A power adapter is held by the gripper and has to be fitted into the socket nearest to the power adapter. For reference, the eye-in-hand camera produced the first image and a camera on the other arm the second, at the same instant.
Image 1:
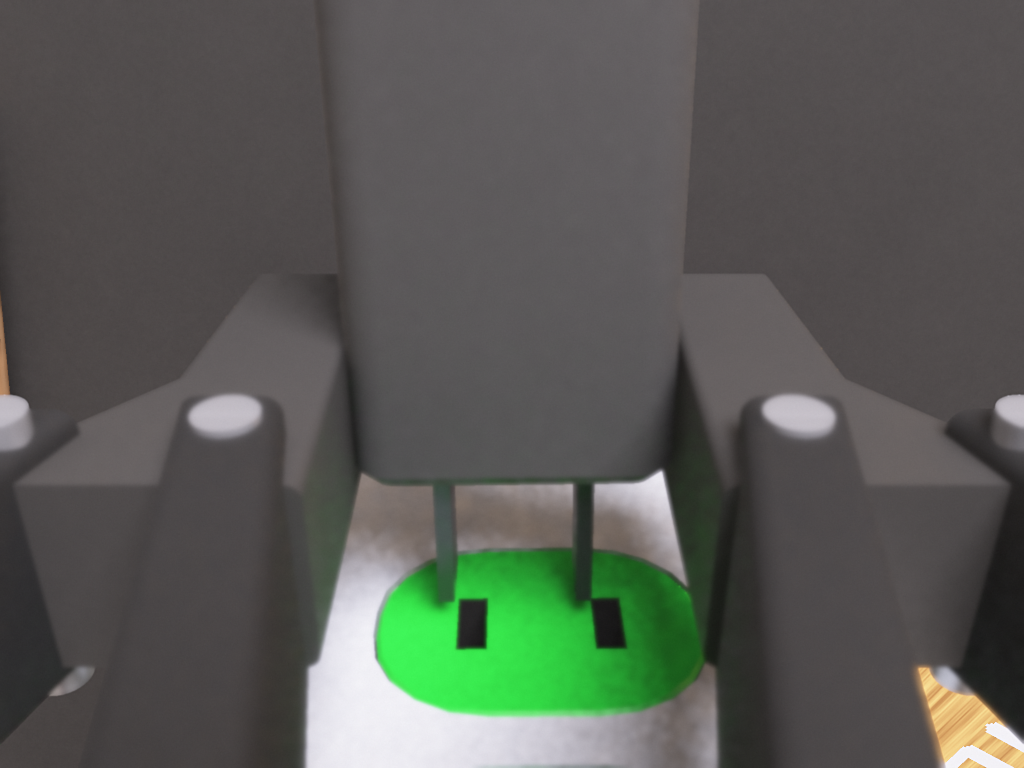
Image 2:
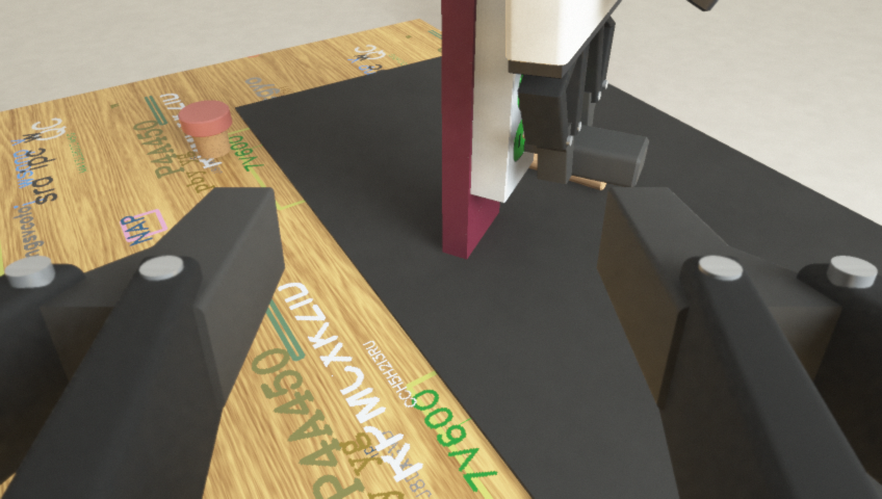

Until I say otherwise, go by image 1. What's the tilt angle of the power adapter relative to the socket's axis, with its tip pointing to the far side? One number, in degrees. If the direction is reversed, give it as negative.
1
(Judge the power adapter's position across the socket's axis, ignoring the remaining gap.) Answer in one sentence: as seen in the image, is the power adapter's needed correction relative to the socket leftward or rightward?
Its needed correction is rightward.
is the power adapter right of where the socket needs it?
no
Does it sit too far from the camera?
Yes.
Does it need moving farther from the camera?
No.
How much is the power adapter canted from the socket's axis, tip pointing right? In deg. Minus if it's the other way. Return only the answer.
1
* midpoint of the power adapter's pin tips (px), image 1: (515,583)
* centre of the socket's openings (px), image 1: (540,622)
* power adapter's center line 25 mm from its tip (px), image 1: (511,345)
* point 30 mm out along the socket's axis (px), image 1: (544,325)
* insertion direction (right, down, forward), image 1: [0.00, 0.90, 0.43]
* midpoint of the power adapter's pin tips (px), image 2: (527,139)
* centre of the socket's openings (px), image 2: (523,135)
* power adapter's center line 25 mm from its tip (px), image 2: (573,149)
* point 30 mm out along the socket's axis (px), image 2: (578,147)
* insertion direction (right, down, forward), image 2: [-0.90, -0.27, 0.34]
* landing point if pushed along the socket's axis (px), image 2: (524,139)
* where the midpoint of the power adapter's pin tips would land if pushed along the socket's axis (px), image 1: (515,600)
